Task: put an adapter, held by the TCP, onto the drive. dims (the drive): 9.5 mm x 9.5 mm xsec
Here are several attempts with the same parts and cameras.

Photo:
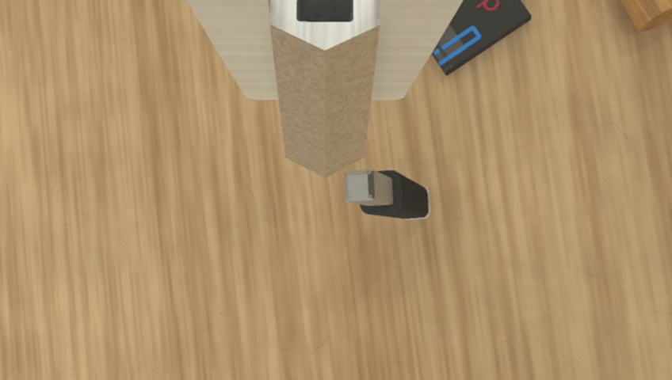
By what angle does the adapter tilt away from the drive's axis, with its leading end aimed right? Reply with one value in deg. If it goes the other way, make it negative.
-14.3
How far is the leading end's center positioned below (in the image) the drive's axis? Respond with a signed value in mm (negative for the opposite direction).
-8.6
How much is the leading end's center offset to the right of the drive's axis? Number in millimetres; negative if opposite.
0.6

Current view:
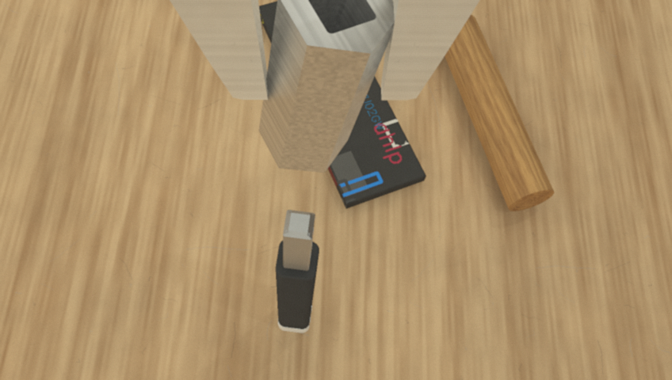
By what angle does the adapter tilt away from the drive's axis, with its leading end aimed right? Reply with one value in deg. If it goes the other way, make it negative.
-6.3
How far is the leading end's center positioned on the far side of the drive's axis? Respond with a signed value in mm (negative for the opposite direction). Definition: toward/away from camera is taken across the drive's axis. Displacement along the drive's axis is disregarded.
0.1
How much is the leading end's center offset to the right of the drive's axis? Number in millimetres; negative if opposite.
0.0

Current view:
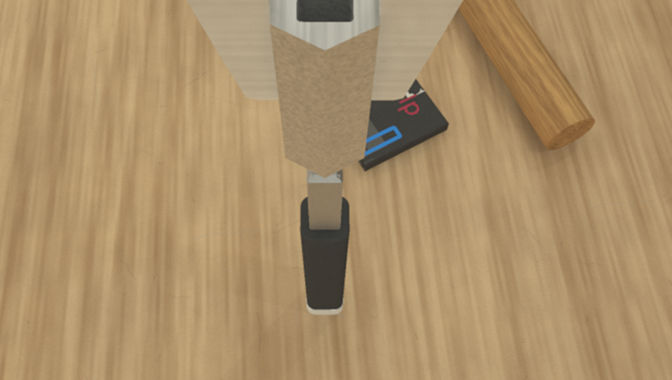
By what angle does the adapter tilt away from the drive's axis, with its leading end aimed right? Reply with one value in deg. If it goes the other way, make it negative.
0.0
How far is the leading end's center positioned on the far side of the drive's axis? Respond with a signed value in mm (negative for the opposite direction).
0.0
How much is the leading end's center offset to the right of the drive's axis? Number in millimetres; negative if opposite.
0.0

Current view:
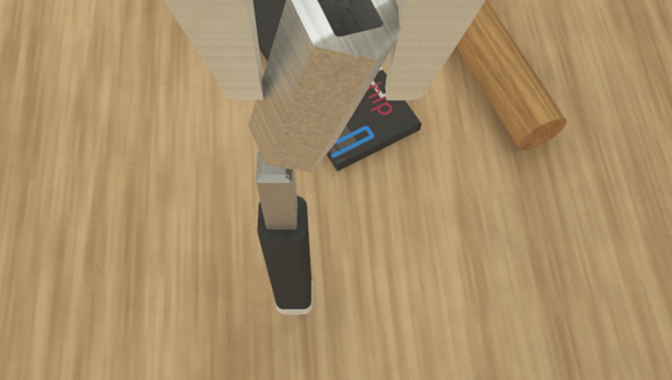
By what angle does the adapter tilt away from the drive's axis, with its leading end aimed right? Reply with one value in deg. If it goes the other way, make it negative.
-13.8
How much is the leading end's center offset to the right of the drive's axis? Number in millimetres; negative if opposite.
5.5

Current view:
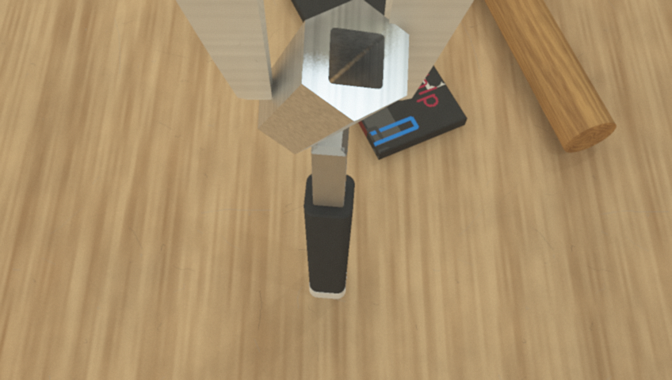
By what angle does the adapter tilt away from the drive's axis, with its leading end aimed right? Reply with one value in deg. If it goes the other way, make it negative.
-13.9
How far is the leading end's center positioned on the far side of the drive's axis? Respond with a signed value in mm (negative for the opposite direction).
0.8
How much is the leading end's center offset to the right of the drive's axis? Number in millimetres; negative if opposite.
-8.3
